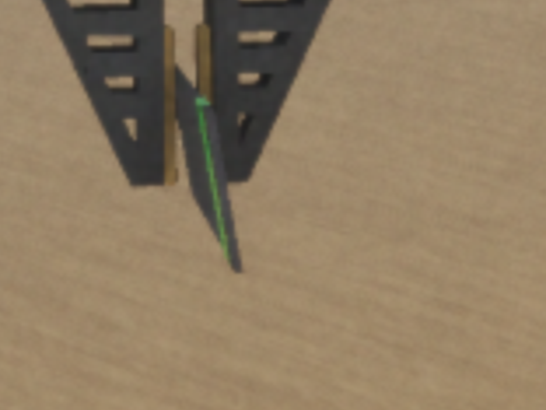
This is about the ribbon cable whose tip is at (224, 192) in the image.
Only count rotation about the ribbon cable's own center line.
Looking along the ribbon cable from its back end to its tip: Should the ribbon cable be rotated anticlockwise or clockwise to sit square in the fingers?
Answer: anticlockwise
